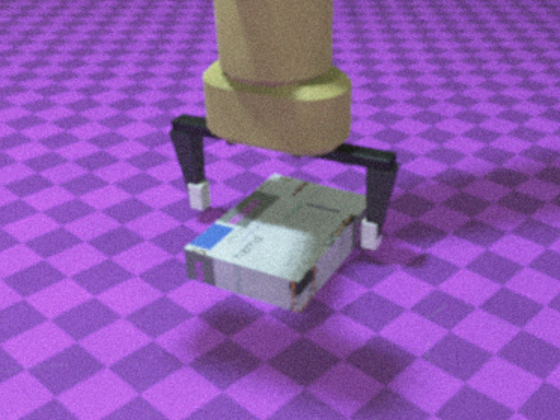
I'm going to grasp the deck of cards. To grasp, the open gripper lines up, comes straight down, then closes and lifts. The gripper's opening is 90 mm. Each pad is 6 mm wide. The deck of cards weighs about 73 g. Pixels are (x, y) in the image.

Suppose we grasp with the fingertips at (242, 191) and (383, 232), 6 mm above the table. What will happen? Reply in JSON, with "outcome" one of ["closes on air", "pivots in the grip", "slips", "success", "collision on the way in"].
{"outcome": "success"}
